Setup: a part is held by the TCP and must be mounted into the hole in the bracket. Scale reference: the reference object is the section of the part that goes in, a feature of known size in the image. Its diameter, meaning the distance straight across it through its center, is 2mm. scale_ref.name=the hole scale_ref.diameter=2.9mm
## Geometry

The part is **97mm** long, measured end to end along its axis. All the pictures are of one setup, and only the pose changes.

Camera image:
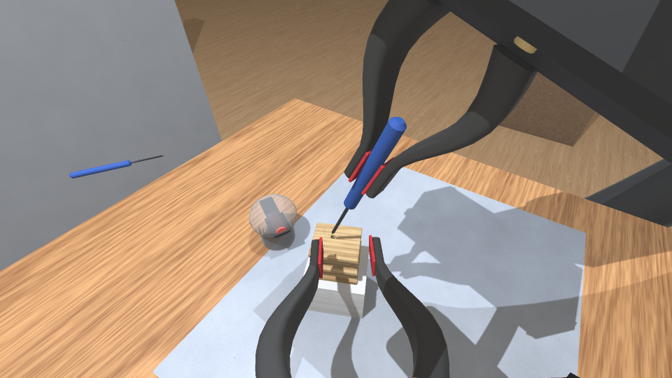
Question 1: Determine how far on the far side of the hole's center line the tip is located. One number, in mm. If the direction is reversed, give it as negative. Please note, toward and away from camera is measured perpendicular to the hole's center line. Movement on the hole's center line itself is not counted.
-2.6
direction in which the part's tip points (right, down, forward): [-0.26, 0.53, 0.81]

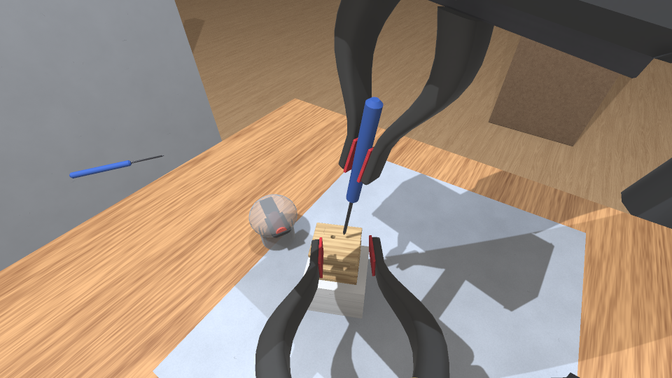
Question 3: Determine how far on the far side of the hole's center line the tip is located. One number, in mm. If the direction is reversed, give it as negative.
-2.0
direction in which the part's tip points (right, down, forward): [-0.10, 0.64, 0.77]

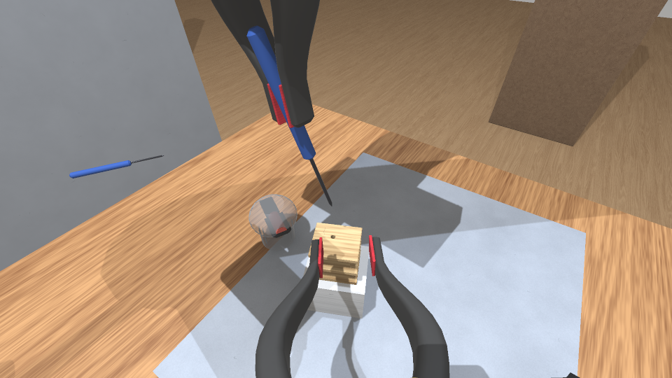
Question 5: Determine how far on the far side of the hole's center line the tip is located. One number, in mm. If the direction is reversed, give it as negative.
1.0
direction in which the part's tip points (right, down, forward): [0.29, 0.71, 0.64]

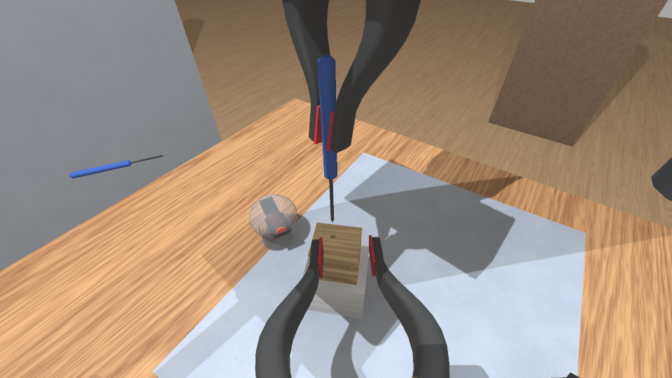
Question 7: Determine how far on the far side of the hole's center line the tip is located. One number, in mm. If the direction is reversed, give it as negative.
0.0
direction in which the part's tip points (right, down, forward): [0.02, 0.72, 0.69]

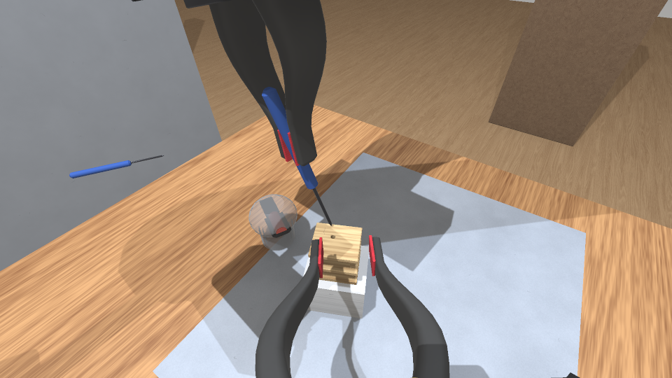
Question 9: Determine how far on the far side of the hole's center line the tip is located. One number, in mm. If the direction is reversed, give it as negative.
7.9
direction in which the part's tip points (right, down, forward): [0.28, 0.70, 0.66]

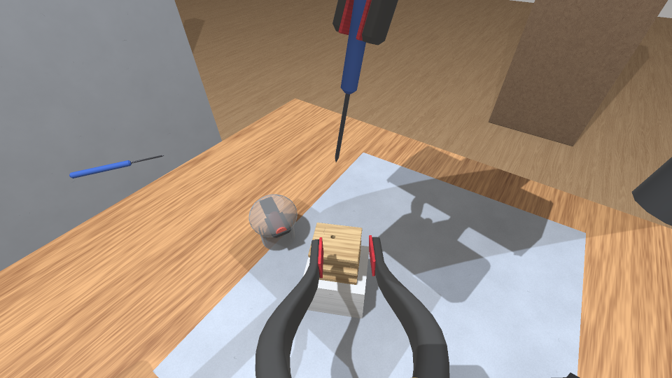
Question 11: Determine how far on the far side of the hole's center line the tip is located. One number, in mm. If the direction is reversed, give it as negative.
-0.6
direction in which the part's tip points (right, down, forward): [-0.14, 0.75, 0.64]

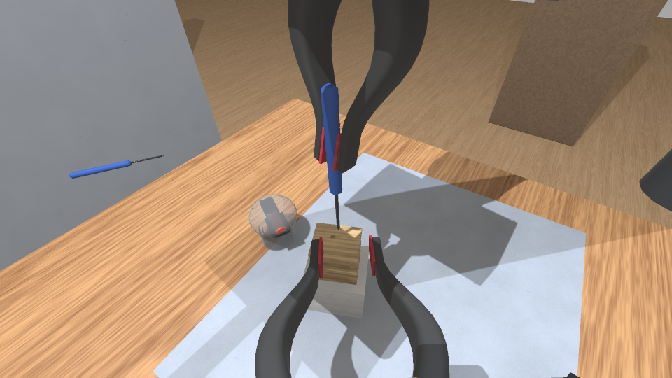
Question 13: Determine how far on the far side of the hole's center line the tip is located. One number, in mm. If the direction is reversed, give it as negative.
0.1
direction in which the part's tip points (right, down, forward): [0.04, 0.66, 0.75]

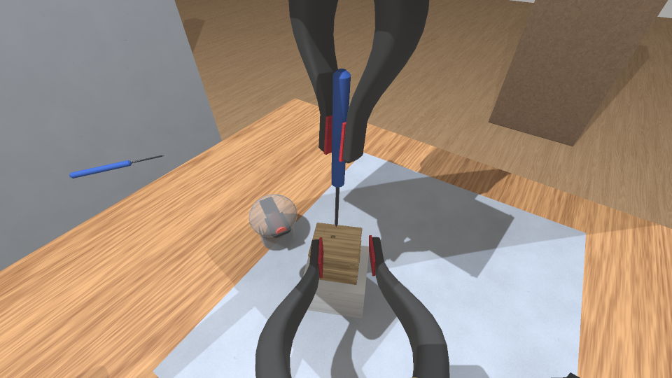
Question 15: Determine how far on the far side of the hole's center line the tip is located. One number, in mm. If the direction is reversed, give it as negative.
-0.4
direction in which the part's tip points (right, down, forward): [-0.02, 0.70, 0.71]
